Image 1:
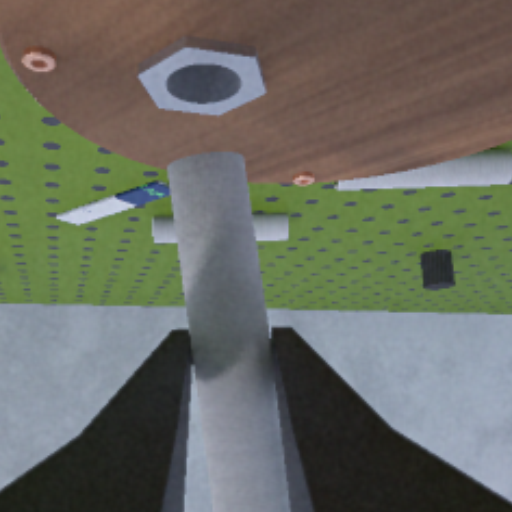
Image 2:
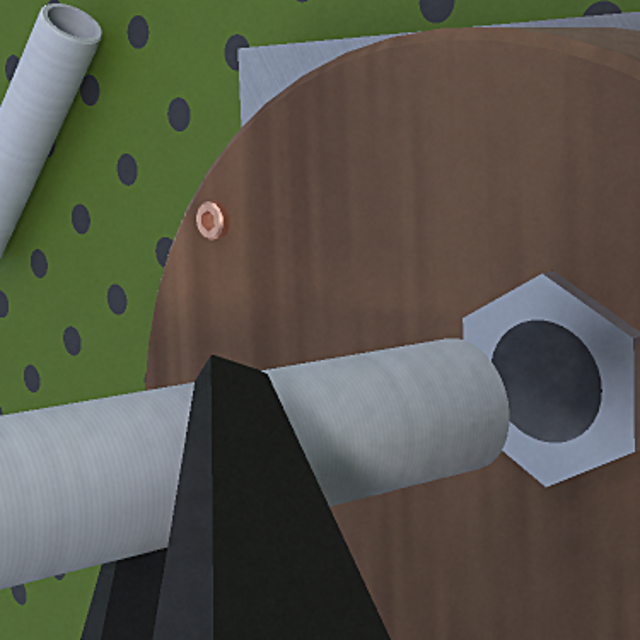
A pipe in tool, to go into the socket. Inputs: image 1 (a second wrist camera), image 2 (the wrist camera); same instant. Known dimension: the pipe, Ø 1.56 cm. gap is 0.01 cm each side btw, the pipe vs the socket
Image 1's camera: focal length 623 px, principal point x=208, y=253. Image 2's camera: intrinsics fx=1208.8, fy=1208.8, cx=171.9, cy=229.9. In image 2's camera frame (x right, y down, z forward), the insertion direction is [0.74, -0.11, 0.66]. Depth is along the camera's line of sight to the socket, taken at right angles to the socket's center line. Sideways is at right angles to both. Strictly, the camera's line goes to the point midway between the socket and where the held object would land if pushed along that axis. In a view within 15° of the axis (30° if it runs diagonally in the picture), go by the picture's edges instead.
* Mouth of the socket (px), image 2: x=544, y=381
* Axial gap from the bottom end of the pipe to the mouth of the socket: 17 mm
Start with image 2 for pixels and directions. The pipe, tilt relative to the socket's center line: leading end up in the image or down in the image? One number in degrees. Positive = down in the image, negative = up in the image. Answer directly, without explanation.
5
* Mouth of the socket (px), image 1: x=203, y=84
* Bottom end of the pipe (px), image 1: x=205, y=163
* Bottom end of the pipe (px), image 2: x=459, y=403
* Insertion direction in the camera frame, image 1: [-0.02, -0.96, 0.26]
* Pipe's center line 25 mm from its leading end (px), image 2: x=289, y=439
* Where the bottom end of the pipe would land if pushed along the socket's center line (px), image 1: x=203, y=87
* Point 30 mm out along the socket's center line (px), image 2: x=398, y=433
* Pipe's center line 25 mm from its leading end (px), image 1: x=222, y=285
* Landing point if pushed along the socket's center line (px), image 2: x=539, y=376
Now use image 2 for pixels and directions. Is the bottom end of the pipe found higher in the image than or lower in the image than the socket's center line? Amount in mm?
1 mm higher
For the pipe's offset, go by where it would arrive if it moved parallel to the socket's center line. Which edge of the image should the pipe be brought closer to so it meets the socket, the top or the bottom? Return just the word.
bottom
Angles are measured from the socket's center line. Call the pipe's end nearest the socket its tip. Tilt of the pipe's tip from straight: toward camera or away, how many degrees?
Toward, 9°
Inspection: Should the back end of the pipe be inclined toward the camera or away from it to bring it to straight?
The back end should be inclined 9° toward the camera.
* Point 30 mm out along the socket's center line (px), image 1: x=206, y=221
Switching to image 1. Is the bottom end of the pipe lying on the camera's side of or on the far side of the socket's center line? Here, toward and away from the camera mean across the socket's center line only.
Far side
